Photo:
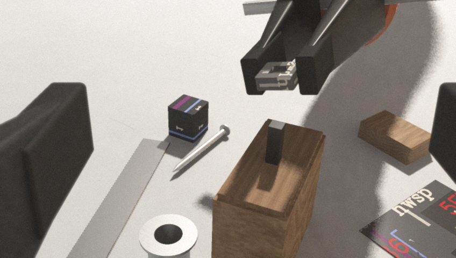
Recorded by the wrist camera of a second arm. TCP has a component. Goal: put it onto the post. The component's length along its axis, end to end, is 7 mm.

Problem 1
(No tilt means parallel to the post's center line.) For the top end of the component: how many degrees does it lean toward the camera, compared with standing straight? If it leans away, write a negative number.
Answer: -3°

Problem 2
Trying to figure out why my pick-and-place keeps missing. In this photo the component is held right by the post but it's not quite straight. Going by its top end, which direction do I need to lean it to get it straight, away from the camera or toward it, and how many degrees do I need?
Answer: Toward the camera, 3°

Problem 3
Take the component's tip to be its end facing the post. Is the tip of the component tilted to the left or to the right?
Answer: The tip is tilted to the right.

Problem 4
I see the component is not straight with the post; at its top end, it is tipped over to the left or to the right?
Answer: It is tipped to the left.
